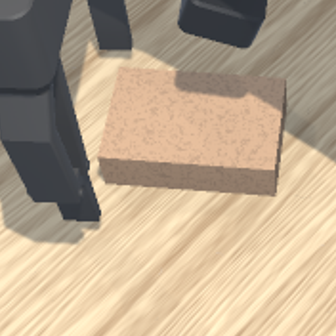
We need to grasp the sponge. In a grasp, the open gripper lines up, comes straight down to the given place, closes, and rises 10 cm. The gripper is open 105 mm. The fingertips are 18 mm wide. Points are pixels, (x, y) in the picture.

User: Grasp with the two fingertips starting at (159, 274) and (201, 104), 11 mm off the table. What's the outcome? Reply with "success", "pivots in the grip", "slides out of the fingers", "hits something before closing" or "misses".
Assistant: hits something before closing
